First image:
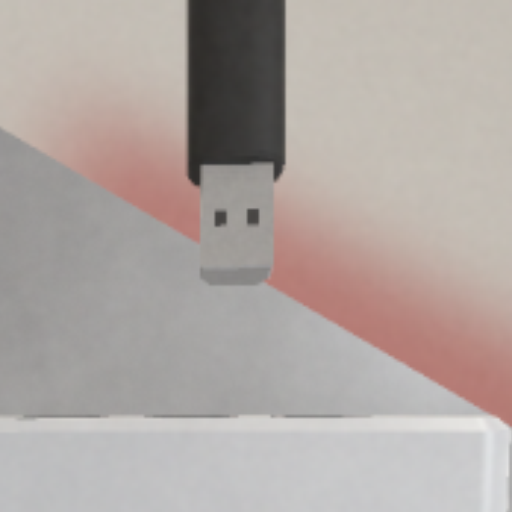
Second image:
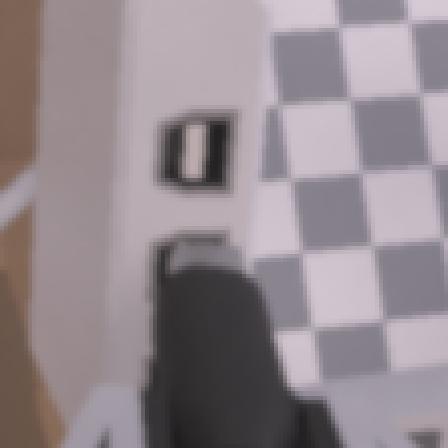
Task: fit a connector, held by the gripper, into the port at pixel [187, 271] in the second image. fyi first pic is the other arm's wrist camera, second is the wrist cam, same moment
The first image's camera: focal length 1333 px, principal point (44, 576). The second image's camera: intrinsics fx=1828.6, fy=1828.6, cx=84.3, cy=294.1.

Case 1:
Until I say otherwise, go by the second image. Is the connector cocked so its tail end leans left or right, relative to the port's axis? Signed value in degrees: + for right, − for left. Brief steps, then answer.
Leading end at (201, 276)
30 mm back along its center line: (219, 382)
If it were straight, that would be at (280, 385)
The difference has a component of 60.0 px left
At about 10.38 px/mm, that's 60.0 / 10.38 = 5.8 mm
Its tail end leans asin(5.8 / 30) = 11° that way, so its leading end points right
=> -11

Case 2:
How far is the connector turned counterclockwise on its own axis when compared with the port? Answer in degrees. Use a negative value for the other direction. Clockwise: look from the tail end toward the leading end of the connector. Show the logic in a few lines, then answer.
Across its leading end, its midline runs from (168, 272) to (234, 280)
Matched to the port, that would run from (168, 274) to (235, 277)
So it's rolled about 5° clockwise
=> -5

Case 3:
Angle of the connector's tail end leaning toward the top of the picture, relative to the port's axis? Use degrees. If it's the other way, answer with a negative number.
+1

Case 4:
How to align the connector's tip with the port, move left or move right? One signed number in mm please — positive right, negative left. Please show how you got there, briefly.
Leading end at (201, 276), port at (187, 271)
Gap along the axis ≈ 15.8 mm
Pushed straight in, it lands at (168, 229)
Its miss has a component of 20.1 px left
Scale that way ≈ 8.32 px/mm
Offset = 20.1 / 8.32 = 2.4 mm
=> +2.4

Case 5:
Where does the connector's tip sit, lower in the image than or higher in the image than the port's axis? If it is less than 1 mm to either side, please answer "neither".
Higher

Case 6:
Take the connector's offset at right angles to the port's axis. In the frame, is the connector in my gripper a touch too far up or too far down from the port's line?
up
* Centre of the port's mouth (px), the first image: (190, 417)
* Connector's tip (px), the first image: (235, 277)
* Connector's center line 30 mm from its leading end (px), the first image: (235, 20)
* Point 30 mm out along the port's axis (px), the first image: (193, 144)
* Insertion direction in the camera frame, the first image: [0.00, 0.99, 0.13]
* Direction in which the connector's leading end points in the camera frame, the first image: [-0.01, 1.00, -0.06]
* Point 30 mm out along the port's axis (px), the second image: (257, 370)
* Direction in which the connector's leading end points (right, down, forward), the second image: [0.00, -0.34, 0.94]
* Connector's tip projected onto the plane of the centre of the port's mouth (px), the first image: (233, 416)
